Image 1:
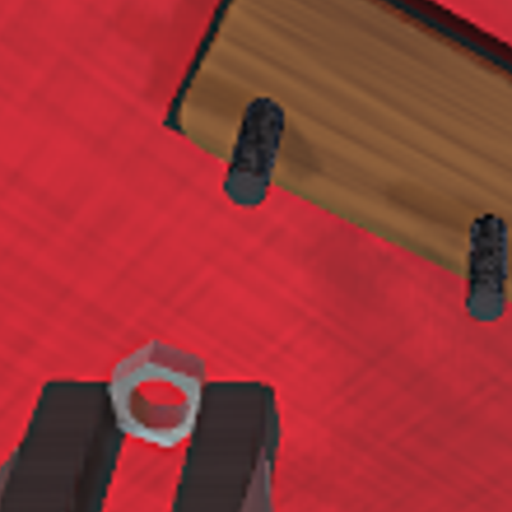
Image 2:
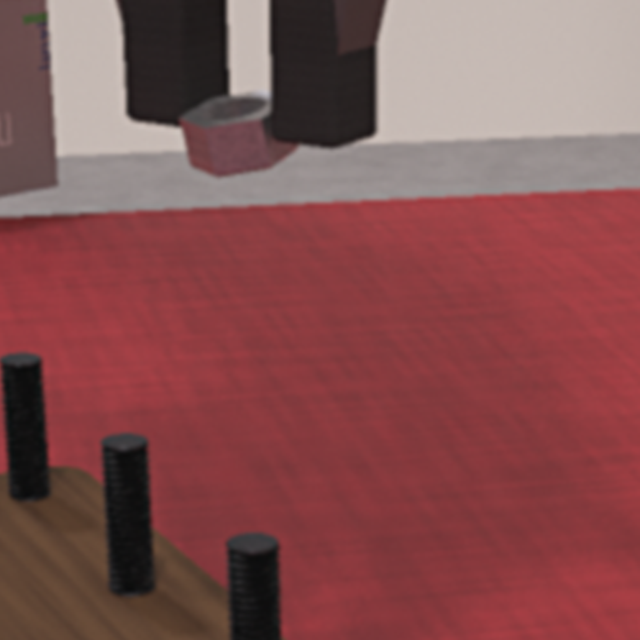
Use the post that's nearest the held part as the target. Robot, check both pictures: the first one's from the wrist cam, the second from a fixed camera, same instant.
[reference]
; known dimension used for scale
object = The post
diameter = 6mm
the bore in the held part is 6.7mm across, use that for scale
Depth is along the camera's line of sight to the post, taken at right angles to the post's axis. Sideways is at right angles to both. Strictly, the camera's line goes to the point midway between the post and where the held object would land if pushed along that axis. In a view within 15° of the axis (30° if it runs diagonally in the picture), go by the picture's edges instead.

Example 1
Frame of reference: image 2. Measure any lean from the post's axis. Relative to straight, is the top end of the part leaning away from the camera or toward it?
It leans 6 degrees toward the camera.
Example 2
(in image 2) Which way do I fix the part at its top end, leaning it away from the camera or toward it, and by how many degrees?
Away from the camera, 6°
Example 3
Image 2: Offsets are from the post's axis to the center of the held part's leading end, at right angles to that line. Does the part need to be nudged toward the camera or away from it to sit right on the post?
Away from it
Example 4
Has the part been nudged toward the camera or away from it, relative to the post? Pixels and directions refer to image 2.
Toward it
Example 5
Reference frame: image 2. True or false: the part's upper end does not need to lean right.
false
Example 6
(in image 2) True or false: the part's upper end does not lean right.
true
